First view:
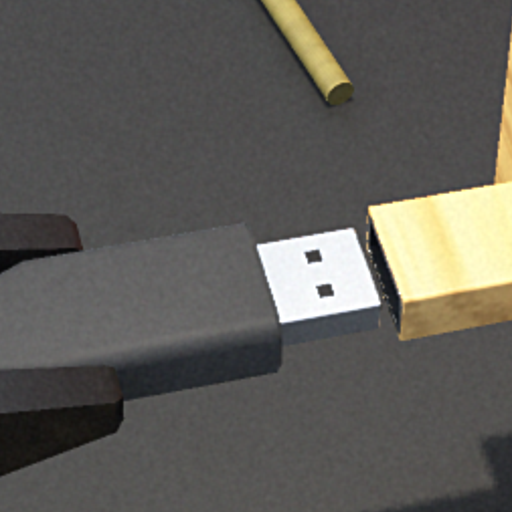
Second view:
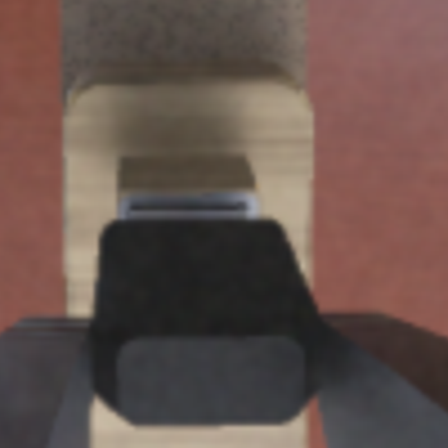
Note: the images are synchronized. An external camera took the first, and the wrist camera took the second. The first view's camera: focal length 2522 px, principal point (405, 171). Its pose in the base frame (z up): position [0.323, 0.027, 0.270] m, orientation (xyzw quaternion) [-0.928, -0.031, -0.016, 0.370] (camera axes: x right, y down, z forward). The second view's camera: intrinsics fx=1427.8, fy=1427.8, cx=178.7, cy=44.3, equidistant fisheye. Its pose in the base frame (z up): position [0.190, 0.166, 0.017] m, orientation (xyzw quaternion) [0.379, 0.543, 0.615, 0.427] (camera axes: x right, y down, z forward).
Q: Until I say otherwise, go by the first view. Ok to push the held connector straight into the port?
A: Yes. It's lined up and straight, so slide it straight in.
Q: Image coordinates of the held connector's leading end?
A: (367, 277)
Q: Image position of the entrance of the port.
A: (384, 273)
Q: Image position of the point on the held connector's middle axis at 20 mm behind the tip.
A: (195, 308)
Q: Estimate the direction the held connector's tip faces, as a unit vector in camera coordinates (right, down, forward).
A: [0.96, -0.17, 0.23]
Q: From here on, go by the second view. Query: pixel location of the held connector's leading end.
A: (188, 230)
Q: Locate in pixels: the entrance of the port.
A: (188, 225)
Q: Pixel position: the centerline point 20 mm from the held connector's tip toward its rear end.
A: (196, 287)
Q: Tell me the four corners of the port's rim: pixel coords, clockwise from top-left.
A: (128, 203), (248, 202), (248, 247), (129, 248)
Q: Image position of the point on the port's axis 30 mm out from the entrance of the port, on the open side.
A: (201, 315)
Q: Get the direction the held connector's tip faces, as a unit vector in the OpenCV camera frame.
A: [-0.03, -0.12, 0.99]
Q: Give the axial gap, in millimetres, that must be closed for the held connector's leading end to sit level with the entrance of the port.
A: 2.1 mm
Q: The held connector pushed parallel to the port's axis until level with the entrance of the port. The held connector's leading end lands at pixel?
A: (187, 225)
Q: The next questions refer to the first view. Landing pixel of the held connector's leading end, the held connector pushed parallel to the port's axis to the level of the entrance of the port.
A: (384, 274)
